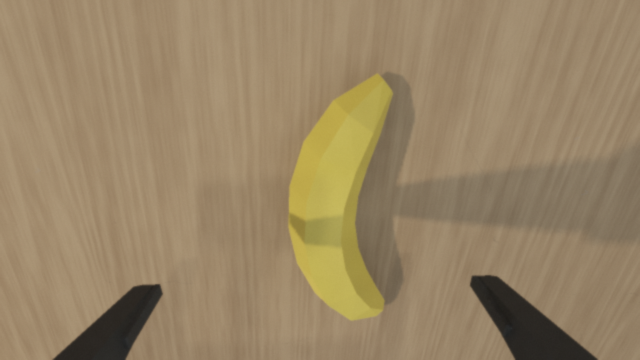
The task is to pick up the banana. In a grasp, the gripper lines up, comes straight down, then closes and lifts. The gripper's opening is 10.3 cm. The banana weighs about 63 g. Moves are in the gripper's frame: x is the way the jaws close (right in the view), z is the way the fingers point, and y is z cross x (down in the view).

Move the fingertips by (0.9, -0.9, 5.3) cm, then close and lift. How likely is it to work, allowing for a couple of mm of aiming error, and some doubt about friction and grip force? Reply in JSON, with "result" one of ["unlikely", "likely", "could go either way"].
{"result": "likely"}

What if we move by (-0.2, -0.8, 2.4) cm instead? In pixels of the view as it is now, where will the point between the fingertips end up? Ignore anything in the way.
(310, 225)

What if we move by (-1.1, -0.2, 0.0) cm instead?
(283, 281)
